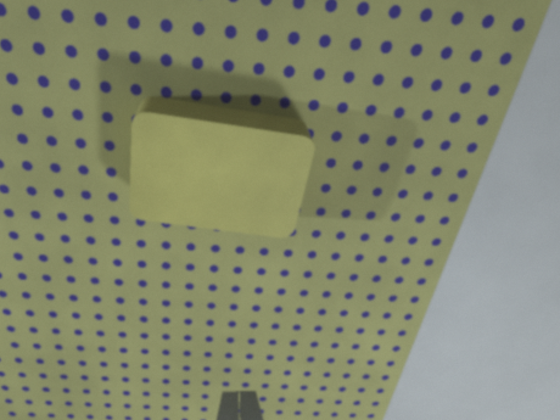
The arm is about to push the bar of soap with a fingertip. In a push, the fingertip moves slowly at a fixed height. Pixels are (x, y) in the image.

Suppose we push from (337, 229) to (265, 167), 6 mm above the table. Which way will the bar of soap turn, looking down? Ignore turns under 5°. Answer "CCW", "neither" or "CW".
CCW
